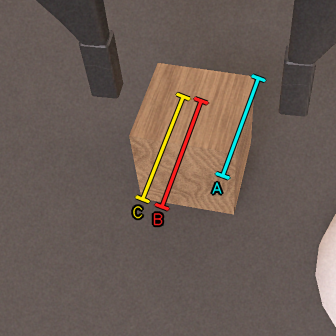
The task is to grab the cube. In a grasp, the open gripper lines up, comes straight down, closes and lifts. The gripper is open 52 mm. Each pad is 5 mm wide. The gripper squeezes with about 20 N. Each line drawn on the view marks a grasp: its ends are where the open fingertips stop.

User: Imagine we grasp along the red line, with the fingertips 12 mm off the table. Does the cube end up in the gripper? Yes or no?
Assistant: Yes
